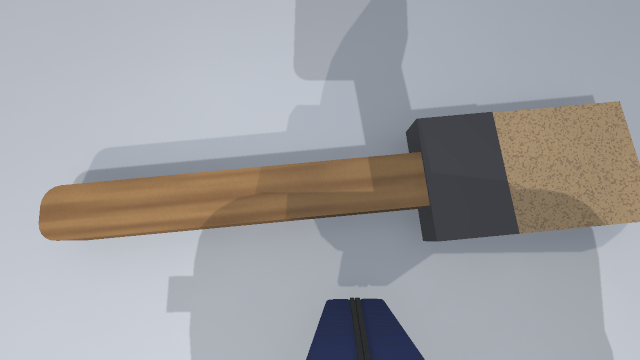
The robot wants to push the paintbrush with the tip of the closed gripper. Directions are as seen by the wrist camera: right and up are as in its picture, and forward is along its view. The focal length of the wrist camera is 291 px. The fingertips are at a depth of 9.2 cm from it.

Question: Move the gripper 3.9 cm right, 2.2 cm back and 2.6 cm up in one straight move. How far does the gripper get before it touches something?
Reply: All the way
